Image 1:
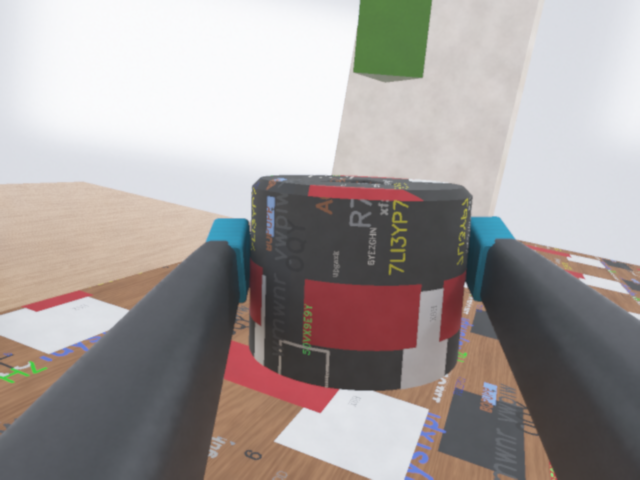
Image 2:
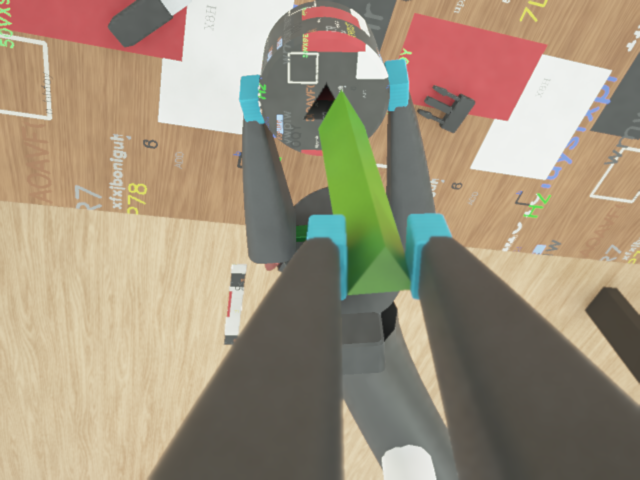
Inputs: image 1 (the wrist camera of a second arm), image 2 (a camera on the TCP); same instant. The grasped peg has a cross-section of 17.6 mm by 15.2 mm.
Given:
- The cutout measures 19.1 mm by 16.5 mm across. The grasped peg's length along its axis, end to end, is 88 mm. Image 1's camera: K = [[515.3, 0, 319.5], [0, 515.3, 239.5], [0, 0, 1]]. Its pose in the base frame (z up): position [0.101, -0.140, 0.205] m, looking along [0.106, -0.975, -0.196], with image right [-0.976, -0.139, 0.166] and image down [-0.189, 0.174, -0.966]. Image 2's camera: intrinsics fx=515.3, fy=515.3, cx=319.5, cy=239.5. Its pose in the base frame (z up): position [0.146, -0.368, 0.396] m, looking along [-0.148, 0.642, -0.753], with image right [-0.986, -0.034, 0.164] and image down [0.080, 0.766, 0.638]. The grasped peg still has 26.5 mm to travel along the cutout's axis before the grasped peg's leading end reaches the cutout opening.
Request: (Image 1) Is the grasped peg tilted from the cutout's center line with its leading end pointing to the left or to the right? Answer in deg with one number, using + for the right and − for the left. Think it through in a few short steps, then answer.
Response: Leading end at (386, 78)
10 mm back along its center line: (391, 37)
If it were straight, that would be at (389, 37)
The difference has a component of 1.8 px to the right
At about 3.93 px/mm, that's 1.8 / 3.93 = 0.5 mm
Its rear end leans asin(0.5 / 10) = 3° that way, so its leading end points to the left
=> -3
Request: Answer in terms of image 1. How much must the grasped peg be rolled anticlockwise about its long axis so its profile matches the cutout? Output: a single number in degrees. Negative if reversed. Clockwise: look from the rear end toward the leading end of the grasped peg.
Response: -3
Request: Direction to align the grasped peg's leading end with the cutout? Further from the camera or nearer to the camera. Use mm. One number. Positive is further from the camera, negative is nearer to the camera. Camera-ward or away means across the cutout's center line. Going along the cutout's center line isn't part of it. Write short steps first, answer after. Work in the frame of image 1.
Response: Image 1: leading end at (386, 78), cutout at (362, 181)
Image 2: leading end at (341, 115), cutout at (325, 108)
Let g be the gap along the axis, d the offset away from image 1's camera, and s the offset to the right in image 1
s ≈ 4.7 mm
In image 1 it looks 27.0 mm out along the axis: 1.0 g + 0.06 d = 27.0
In image 2 it looks 3.0 mm out along the axis: 0.43 g - 0.9 d + 0.09 s = 3.0
Solving: g = 26.4 mm, d = 9.8 mm
=> -9.8
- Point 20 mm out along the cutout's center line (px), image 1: (366, 99)
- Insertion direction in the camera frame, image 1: [-0.04, 0.98, 0.18]
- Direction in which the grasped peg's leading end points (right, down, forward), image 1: [-0.09, 0.98, 0.18]
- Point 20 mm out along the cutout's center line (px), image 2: (327, 130)
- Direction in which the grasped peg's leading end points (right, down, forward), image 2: [-0.08, -0.64, 0.77]
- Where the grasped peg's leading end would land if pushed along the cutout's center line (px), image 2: (336, 86)
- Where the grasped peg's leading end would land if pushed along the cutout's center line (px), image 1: (380, 180)
